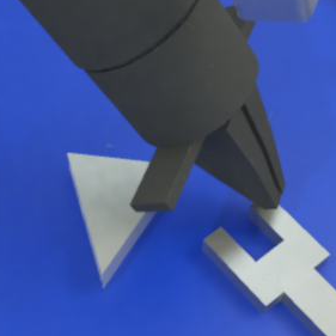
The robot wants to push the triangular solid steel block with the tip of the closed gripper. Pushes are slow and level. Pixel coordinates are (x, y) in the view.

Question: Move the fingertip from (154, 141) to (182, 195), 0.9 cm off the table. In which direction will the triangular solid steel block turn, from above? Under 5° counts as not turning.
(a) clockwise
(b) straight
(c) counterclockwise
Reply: a
